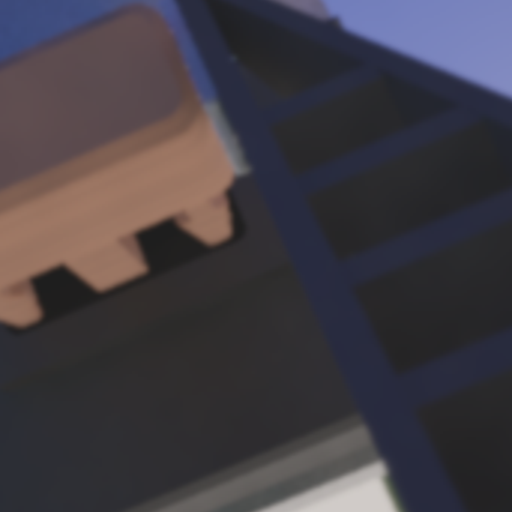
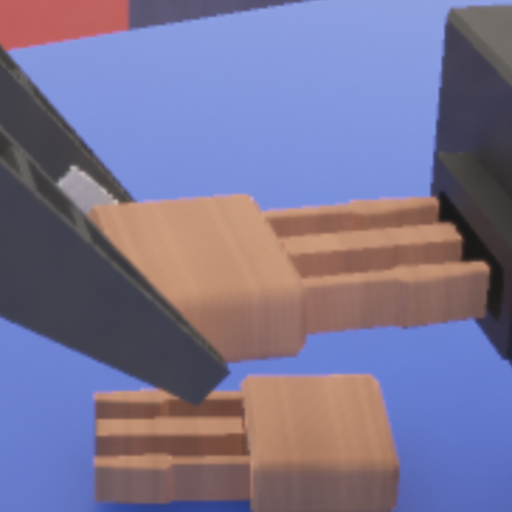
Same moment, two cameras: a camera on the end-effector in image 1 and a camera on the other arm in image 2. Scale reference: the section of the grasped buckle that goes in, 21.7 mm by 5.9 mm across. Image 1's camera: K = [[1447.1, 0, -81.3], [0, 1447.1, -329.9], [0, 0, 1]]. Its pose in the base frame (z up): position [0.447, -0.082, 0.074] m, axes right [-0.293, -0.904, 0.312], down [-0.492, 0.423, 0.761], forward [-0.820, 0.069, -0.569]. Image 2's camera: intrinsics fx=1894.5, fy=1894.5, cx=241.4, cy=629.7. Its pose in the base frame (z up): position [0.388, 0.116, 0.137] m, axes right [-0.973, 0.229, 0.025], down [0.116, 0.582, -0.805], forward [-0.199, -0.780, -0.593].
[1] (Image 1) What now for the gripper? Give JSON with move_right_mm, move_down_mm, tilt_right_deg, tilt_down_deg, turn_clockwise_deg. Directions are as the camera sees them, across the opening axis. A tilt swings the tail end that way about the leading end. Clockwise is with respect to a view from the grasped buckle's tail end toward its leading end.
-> {"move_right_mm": 0.0, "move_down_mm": 0.0, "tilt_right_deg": 0, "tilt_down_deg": 1, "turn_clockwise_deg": 0}
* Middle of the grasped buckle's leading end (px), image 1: (111, 246)
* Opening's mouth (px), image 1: (114, 249)
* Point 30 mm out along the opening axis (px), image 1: (34, 178)
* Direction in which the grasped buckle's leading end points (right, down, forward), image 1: [0.30, 0.50, 0.81]
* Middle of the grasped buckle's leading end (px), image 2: (458, 255)
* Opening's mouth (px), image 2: (468, 253)
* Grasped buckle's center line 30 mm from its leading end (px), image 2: (195, 279)
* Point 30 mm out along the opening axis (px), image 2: (206, 275)
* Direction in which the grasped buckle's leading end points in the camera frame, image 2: [0.97, -0.12, 0.19]
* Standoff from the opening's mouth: 1.2 mm
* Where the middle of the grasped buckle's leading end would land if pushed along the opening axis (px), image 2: (468, 254)
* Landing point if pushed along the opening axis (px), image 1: (113, 249)
